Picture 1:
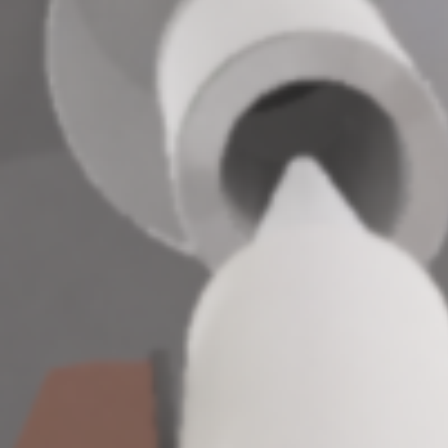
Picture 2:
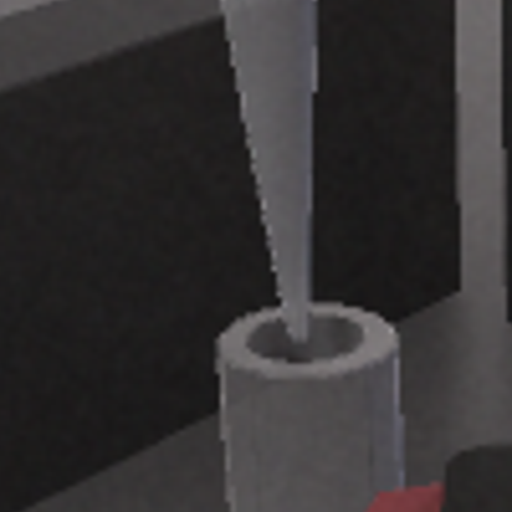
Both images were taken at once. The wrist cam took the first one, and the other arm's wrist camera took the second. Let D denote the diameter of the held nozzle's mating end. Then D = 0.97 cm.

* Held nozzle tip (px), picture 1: (303, 174)
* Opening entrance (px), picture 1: (315, 174)
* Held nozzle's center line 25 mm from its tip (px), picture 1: (313, 275)
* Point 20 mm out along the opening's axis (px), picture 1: (341, 240)
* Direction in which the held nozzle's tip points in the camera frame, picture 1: [0.07, 0.03, 1.00]
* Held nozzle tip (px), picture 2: (299, 336)
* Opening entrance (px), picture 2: (306, 337)
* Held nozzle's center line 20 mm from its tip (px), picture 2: (280, 138)
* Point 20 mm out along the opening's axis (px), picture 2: (295, 135)
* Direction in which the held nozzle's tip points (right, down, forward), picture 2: [0.00, 0.90, 0.43]
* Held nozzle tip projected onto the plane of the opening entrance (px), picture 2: (299, 338)
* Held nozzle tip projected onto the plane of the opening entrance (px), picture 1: (303, 173)
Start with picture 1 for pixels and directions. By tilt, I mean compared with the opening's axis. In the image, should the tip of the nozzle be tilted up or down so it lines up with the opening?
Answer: down
